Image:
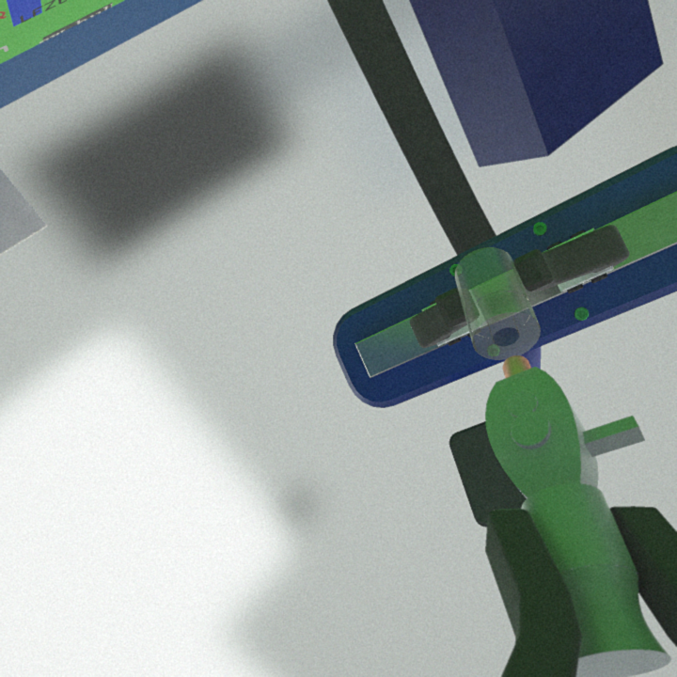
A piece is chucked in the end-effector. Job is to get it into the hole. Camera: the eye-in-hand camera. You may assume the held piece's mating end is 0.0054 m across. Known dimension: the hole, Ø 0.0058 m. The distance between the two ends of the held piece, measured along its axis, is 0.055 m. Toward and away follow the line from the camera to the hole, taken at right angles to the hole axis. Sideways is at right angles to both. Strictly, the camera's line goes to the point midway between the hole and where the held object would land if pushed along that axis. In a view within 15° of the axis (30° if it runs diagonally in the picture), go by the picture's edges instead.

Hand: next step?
It's lined up and straight, so guide it straight in.

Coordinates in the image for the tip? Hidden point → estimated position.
(514, 362)

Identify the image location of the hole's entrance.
(506, 337)

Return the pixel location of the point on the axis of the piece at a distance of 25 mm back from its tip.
(549, 467)

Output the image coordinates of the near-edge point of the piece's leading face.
(512, 356)

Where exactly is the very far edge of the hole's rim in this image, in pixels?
(508, 345)

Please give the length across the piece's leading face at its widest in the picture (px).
23

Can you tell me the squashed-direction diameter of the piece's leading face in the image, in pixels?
14

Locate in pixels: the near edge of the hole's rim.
(503, 328)

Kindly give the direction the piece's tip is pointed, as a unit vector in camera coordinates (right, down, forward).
[0.00, -0.70, 0.72]

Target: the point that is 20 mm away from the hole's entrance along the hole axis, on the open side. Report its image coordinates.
(530, 409)

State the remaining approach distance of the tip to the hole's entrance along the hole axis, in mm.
8 mm

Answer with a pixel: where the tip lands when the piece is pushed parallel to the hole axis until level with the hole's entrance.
(506, 337)
